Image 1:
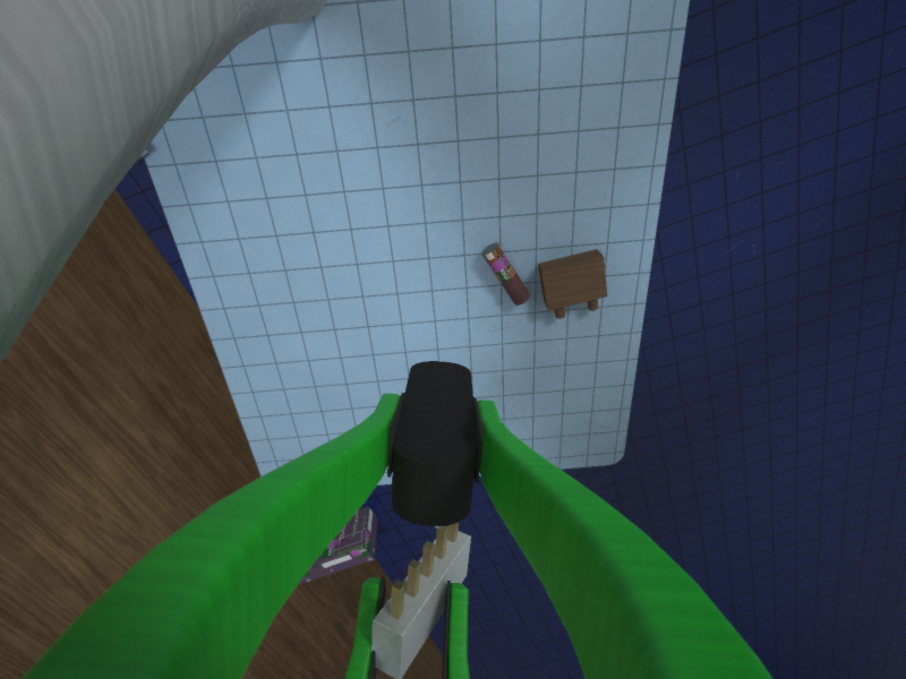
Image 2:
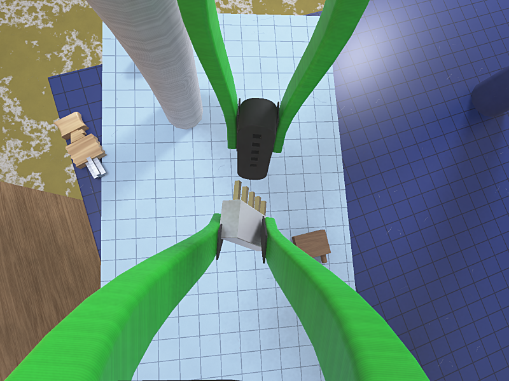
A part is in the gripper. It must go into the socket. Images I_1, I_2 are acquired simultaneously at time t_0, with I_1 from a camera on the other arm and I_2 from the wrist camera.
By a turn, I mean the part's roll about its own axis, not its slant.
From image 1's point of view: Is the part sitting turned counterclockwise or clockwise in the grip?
Clockwise
